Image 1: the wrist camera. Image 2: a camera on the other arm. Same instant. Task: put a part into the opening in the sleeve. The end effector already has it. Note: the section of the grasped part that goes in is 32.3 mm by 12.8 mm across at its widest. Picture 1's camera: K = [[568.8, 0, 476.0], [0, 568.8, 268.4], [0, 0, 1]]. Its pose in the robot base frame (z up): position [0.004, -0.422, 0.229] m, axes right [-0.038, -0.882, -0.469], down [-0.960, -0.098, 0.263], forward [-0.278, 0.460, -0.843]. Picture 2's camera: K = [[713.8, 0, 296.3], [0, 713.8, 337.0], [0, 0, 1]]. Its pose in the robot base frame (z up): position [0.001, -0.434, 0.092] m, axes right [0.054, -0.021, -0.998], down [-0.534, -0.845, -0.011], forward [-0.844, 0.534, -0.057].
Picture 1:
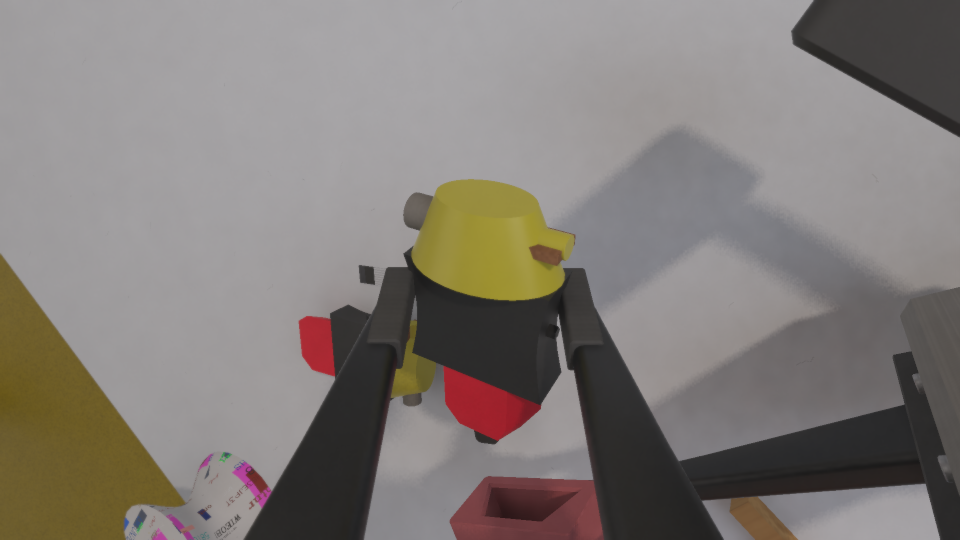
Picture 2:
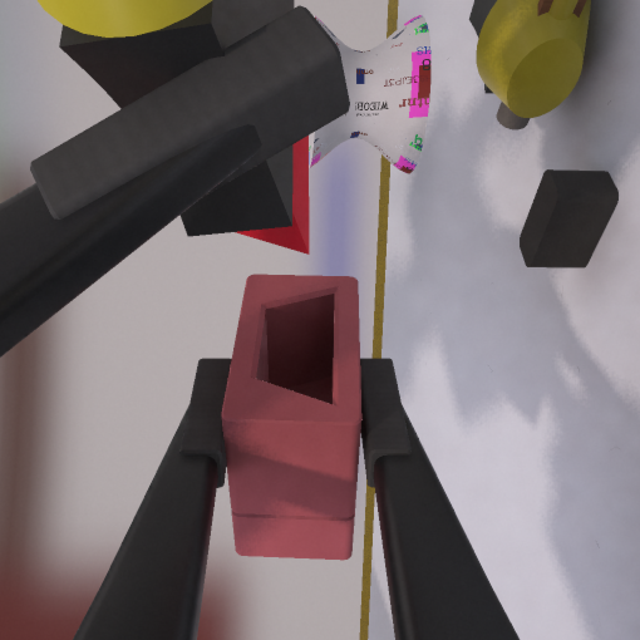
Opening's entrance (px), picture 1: [522, 501]
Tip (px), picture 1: [484, 422]
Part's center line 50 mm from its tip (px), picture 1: [485, 297]
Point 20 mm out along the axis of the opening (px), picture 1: [502, 448]
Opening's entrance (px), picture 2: [297, 339]
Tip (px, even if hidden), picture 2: [283, 202]
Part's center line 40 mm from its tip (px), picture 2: [216, 34]
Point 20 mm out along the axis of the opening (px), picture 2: [296, 256]
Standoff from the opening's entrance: 31.0 mm
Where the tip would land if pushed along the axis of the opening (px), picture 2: [285, 336]
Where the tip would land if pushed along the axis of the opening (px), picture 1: [516, 506]
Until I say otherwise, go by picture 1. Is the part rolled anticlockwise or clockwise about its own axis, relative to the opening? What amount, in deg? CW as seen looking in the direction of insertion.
0 degrees
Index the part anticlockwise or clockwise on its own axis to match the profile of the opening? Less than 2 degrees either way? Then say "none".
none
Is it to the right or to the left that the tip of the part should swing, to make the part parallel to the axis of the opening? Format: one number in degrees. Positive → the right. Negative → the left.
+14
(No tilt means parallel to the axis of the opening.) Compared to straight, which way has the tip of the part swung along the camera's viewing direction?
Away from the camera
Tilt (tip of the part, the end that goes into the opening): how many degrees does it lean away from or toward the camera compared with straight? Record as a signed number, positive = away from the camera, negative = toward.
27°
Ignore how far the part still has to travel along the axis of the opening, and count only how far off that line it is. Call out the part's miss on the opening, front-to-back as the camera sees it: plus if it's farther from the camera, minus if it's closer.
-1.3 mm
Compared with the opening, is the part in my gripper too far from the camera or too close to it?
It's too close to the camera.
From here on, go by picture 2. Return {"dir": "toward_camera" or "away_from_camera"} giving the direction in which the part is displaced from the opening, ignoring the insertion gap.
{"dir": "away_from_camera"}
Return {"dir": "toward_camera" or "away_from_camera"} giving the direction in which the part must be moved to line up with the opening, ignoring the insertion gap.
{"dir": "toward_camera"}
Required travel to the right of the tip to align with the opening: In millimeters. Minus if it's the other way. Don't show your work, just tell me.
+2.3
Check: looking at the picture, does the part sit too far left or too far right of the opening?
Too far left
